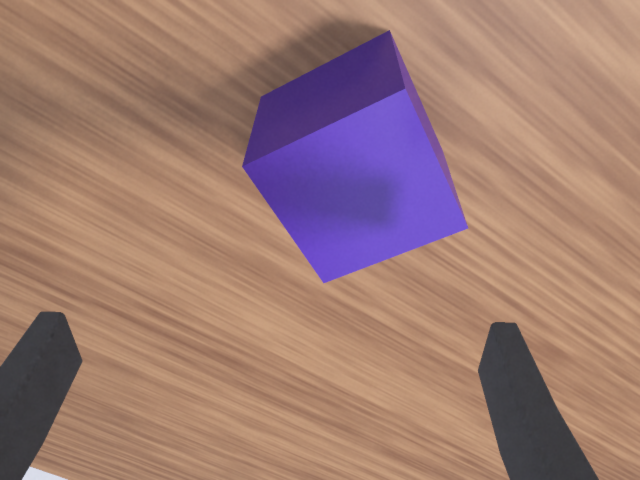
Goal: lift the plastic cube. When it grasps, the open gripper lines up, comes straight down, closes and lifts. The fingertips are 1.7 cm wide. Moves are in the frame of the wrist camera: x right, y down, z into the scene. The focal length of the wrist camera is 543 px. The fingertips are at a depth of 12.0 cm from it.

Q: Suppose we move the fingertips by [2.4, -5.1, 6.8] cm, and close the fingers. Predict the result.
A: It's held firmly, and lifts cleanly.
